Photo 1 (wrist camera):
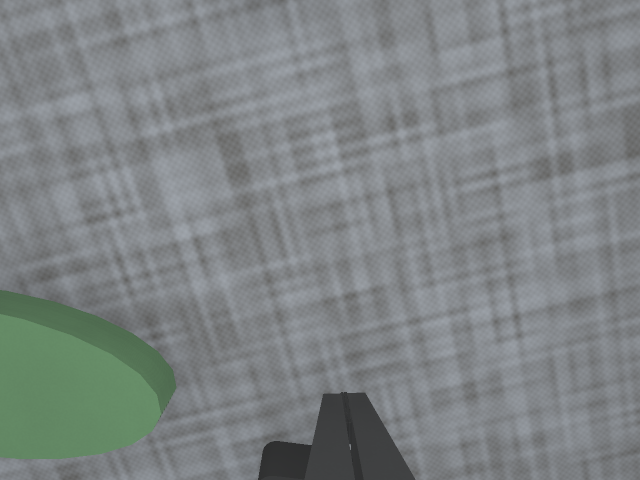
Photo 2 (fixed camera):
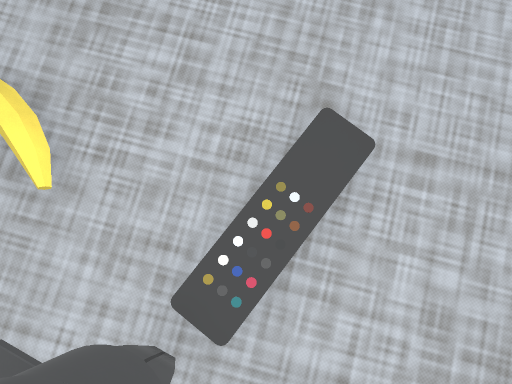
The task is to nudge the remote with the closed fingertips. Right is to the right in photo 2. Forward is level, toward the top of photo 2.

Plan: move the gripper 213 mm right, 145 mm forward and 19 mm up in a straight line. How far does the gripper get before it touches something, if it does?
About 25 mm
